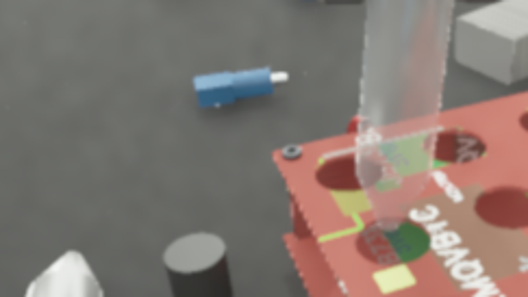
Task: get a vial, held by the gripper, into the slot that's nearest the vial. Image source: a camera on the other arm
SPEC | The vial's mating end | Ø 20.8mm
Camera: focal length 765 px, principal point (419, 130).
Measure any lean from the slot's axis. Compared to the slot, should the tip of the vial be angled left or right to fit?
Right.
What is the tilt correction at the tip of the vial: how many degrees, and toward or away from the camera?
2° away from the camera
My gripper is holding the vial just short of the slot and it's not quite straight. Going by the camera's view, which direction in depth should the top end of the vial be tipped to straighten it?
Toward the camera
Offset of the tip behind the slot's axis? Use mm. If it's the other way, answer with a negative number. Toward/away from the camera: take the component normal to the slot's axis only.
5.8
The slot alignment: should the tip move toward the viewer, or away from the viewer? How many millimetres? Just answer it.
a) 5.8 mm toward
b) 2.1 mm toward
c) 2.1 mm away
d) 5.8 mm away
a
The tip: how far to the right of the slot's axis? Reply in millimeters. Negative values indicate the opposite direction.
-1.5
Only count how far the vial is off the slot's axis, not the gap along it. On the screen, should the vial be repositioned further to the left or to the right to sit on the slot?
It should be repositioned further to the right.
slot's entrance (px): (393, 240)
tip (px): (387, 225)
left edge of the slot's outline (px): (354, 242)
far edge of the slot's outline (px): (392, 216)
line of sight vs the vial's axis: 54°
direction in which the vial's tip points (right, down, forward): [-0.10, 0.87, 0.48]
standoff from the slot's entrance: 0.6 mm
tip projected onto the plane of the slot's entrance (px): (387, 227)
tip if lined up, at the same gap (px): (393, 238)
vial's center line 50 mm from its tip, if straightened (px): (380, 70)
